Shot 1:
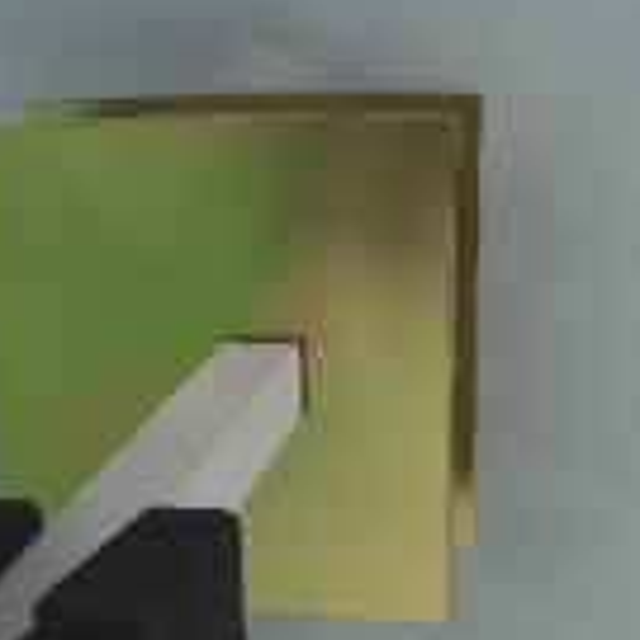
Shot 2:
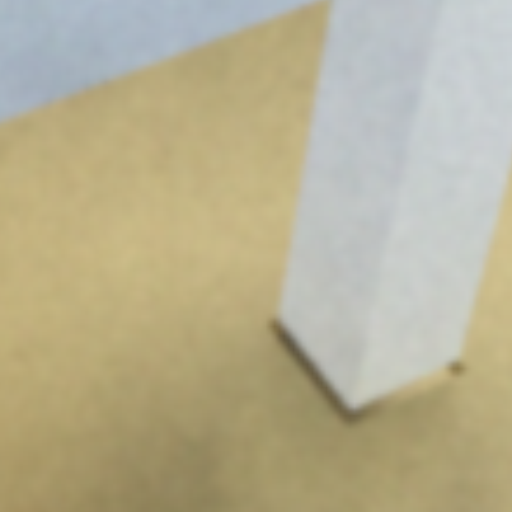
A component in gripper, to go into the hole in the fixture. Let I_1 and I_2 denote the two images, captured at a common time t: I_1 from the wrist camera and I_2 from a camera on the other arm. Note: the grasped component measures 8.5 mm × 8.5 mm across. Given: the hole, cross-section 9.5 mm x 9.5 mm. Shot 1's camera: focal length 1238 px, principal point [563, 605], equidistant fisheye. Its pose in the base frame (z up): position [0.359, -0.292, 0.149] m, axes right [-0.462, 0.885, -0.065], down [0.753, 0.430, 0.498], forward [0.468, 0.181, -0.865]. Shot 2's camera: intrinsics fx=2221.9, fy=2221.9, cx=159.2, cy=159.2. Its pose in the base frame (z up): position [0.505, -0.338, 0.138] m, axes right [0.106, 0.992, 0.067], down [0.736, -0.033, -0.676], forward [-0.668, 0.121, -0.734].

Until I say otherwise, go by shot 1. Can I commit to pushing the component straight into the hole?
Yes. It's lined up and straight, so push it straight in.
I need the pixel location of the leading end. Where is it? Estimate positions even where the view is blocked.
[263, 379]
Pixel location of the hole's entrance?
[266, 376]
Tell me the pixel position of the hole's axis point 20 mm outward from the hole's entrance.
[209, 444]
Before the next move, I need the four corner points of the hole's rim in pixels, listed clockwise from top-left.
[223, 335], [305, 337], [309, 417], [228, 414]
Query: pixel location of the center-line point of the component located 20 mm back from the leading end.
[206, 448]
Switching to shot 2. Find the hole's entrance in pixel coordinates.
[366, 346]
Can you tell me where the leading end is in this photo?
[367, 338]
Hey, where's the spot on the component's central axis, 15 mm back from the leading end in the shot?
[401, 185]
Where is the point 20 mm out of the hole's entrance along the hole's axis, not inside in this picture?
[411, 139]
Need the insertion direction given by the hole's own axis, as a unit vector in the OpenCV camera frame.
[-0.07, 0.68, 0.73]
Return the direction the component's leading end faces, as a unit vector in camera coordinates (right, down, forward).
[-0.07, 0.68, 0.73]
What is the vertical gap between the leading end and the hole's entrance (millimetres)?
0.9 mm
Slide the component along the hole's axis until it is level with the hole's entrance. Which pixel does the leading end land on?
[366, 346]
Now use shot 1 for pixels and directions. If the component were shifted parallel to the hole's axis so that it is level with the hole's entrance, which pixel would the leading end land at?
[266, 376]
